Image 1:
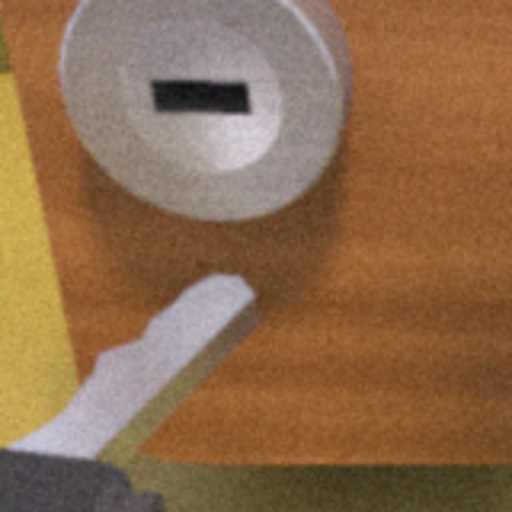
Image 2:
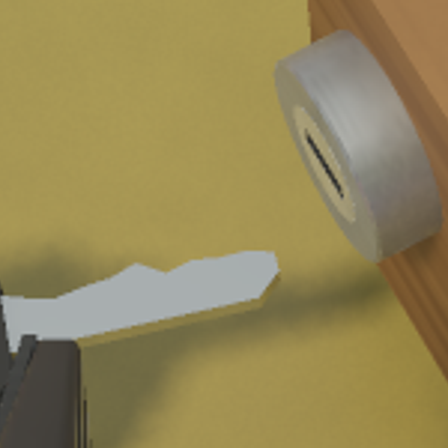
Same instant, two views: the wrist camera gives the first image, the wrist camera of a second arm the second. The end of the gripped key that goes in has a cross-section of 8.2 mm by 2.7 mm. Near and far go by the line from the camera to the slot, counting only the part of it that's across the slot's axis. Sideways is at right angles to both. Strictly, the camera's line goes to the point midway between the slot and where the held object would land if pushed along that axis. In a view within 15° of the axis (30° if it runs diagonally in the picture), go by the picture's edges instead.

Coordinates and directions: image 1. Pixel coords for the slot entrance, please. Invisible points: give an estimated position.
(201, 97)
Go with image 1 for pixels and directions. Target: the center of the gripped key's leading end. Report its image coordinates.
(229, 289)
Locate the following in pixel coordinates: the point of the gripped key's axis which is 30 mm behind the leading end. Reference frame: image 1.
(55, 459)
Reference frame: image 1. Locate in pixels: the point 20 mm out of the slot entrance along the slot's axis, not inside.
(152, 191)
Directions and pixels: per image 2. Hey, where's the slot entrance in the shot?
(324, 164)
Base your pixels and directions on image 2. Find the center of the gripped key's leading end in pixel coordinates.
(277, 266)
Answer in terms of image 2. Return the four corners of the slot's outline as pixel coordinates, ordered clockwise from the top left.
(305, 127), (342, 188), (343, 201), (307, 140)
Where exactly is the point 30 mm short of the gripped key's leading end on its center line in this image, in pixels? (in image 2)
(25, 322)
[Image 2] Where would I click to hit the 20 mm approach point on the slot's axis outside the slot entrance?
(162, 245)
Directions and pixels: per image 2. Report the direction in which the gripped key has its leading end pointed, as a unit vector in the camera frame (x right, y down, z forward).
[0.97, -0.22, 0.07]
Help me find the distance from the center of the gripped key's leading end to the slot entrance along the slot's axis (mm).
8.1 mm
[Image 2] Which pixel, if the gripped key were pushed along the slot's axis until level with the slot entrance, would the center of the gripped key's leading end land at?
(338, 235)
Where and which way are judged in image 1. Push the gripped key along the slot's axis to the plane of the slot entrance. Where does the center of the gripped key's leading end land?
(245, 249)
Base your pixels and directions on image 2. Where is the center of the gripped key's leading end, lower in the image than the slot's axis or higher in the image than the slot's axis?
Lower
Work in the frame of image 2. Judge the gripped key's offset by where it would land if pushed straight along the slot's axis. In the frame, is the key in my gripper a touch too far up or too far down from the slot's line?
down
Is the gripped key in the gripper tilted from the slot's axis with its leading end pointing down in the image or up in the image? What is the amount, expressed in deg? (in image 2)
Down, 14.3°
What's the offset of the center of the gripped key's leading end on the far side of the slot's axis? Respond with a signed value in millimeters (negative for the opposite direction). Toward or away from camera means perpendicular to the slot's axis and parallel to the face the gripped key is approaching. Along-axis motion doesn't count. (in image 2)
+12.8
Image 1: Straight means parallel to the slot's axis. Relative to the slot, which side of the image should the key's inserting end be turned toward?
Left
